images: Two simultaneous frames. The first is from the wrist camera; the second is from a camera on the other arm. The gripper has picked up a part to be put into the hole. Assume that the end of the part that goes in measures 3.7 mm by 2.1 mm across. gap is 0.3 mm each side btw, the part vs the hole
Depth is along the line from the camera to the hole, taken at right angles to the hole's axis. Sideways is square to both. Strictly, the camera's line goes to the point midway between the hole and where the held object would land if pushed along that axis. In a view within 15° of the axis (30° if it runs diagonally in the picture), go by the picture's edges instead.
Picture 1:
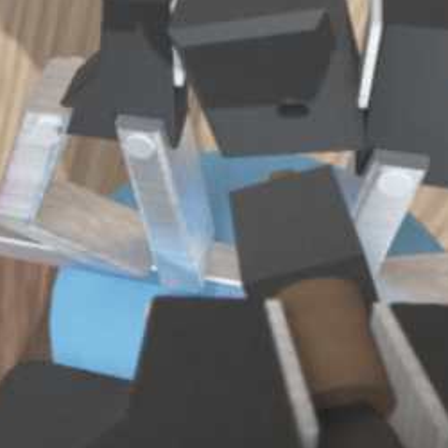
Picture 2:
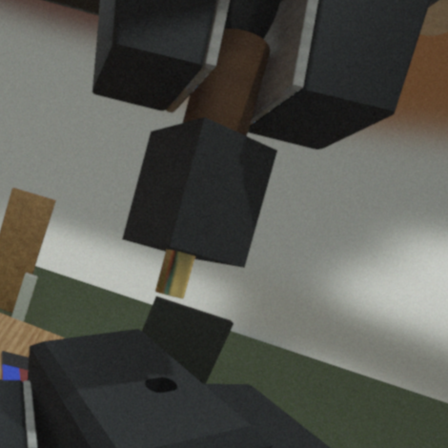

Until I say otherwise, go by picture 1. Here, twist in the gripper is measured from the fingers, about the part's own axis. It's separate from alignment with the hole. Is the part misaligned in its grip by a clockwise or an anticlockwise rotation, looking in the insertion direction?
Anticlockwise
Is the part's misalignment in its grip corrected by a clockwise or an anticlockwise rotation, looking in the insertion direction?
Clockwise
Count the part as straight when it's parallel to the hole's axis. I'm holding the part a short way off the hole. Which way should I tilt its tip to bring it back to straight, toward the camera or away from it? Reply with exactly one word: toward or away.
toward
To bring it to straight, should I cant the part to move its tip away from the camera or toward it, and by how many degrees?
Tip toward the camera, 17.2°
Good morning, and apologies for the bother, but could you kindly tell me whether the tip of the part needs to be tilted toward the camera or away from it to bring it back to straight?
Toward
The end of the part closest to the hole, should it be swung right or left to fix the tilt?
It should be swung right.
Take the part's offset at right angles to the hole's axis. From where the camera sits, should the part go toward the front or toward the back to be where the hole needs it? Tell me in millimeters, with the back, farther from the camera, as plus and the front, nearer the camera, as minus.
+1.3 mm
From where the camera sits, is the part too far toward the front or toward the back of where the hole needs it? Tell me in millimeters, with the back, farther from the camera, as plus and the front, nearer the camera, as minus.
-1.3 mm
